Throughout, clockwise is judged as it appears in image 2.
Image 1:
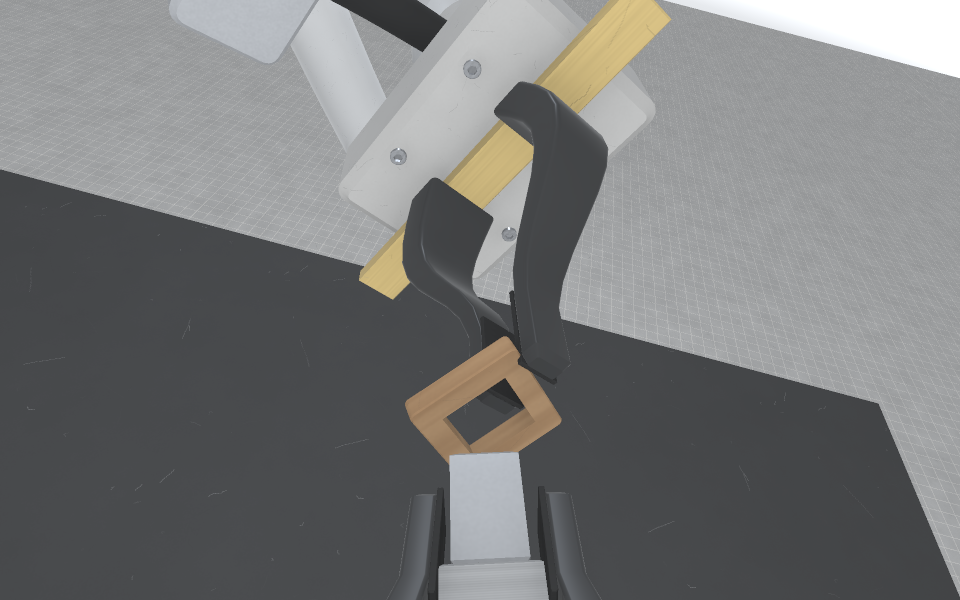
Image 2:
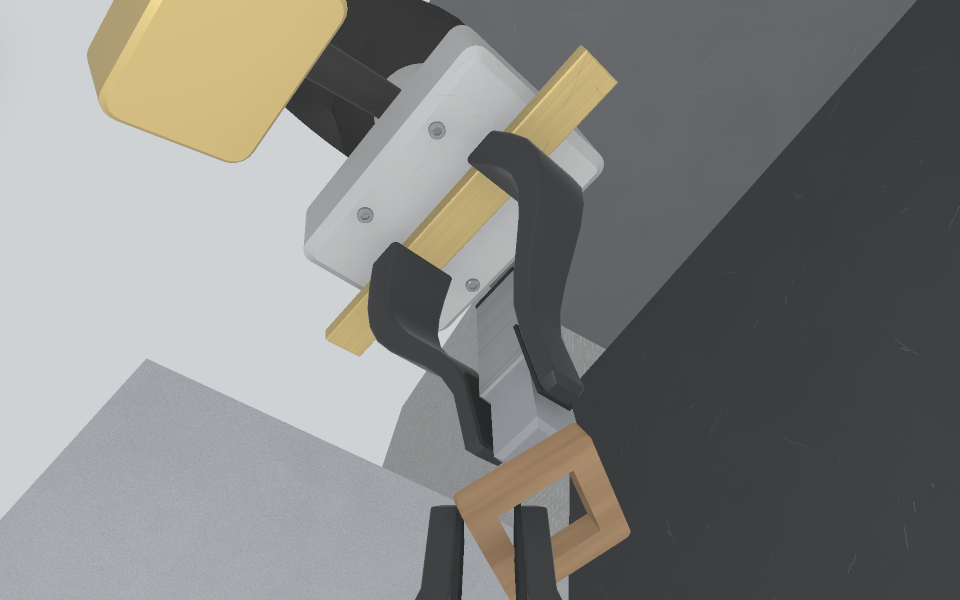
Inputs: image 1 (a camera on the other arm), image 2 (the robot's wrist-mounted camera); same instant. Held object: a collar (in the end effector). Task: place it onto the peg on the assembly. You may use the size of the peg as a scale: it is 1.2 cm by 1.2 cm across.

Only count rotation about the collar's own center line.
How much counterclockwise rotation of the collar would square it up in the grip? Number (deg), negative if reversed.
-24
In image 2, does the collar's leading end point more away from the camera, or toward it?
away
